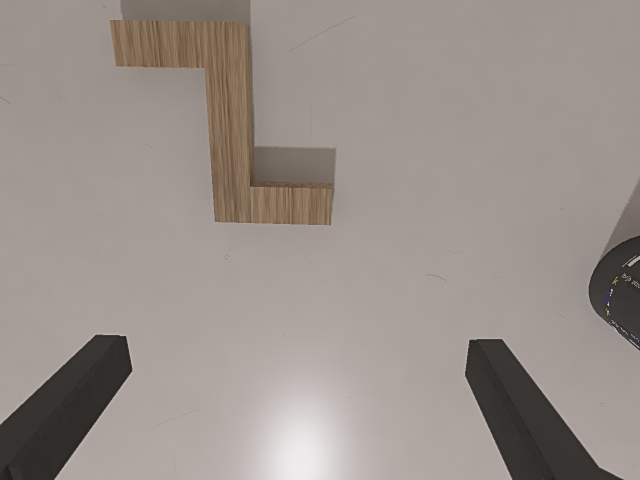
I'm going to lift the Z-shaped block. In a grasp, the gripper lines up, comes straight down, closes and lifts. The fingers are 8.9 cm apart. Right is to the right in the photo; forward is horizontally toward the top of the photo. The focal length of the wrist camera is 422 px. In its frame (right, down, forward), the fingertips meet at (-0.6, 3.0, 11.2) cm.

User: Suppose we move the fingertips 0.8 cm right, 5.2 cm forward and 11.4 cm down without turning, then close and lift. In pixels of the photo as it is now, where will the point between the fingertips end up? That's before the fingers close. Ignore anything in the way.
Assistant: (332, 120)

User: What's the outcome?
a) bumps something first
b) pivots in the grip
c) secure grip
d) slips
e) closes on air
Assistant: a

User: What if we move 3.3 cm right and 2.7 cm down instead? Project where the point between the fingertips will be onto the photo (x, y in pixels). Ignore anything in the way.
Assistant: (406, 306)

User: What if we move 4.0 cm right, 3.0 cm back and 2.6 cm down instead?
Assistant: (421, 385)

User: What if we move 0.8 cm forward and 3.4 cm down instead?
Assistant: (304, 274)

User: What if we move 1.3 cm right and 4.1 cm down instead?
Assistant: (343, 287)
